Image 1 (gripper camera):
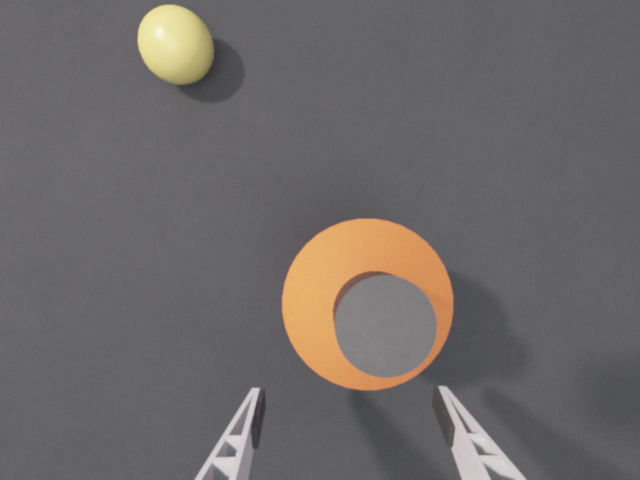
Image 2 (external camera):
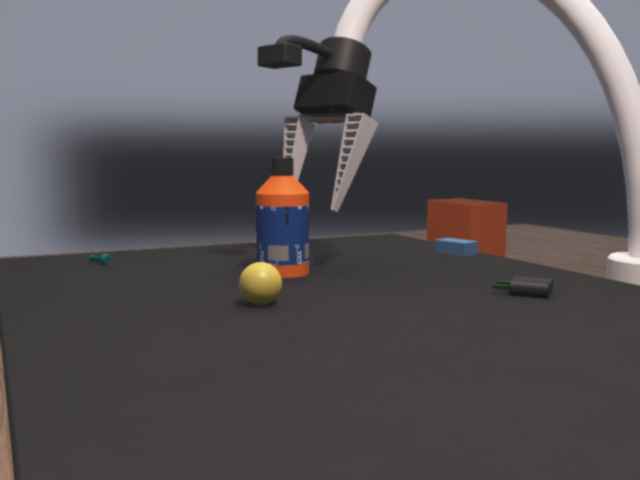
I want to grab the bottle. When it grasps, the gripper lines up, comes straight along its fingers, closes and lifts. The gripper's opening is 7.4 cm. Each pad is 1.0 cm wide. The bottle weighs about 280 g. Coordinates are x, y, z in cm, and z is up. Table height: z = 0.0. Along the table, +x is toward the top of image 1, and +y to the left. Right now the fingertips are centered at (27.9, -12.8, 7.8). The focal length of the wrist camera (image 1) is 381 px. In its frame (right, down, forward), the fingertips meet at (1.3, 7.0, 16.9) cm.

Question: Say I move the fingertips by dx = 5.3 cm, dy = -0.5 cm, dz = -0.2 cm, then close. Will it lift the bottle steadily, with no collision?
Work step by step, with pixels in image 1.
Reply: Open fingertips: (277, 276) and (441, 274)
Their height above the table: 7.6 cm
Way in: clear.
The fingers overlap it by 7.2 cm from their tips.
Width at the pads: 6.5 cm
Once gripped, the pads press on it head-on.
Weight: about 280 g
Center of mass: (357, 291)
The pads can hold that.
Answer: Yes.
